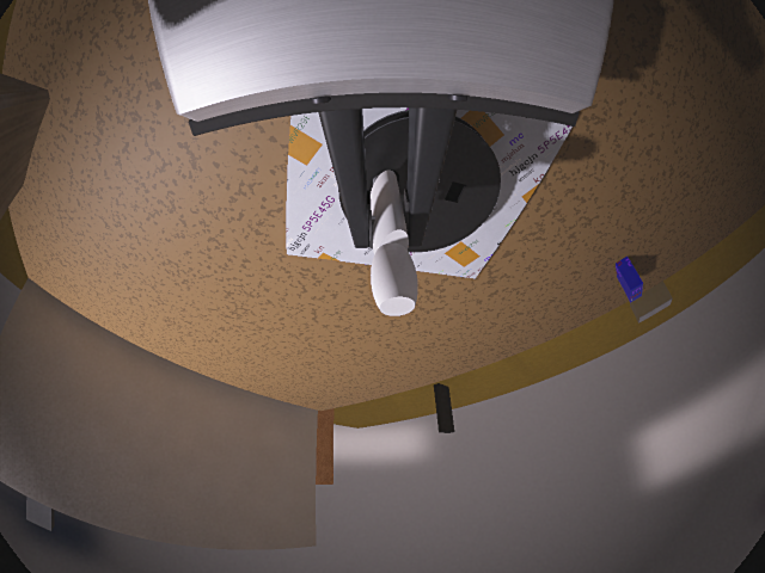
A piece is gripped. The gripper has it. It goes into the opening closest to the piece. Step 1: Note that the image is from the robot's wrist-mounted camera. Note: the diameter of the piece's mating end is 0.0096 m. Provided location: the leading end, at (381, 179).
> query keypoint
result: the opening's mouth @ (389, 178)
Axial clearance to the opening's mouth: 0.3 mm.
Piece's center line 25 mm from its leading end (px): (385, 209)
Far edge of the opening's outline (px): (390, 186)
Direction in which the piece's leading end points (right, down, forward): [-0.07, -0.78, 0.62]
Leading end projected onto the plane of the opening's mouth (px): (381, 179)
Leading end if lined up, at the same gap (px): (389, 178)
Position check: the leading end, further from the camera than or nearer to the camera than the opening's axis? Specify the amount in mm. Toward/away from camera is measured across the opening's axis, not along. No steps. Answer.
0.2 mm further
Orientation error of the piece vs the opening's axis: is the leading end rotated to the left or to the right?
Left
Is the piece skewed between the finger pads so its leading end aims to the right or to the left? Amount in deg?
2 deg left
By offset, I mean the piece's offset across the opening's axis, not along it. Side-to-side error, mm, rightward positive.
-4.0 mm
